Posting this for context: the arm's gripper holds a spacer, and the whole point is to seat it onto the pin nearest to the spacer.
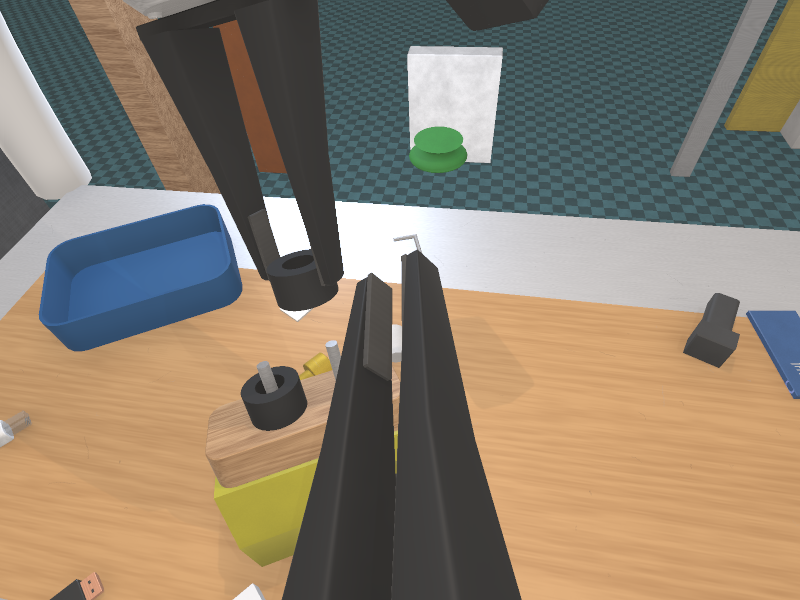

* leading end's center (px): (308, 295)
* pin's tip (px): (331, 343)
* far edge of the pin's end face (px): (330, 340)
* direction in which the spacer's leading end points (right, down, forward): [0.17, 0.88, 0.45]
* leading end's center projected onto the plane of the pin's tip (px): (323, 347)
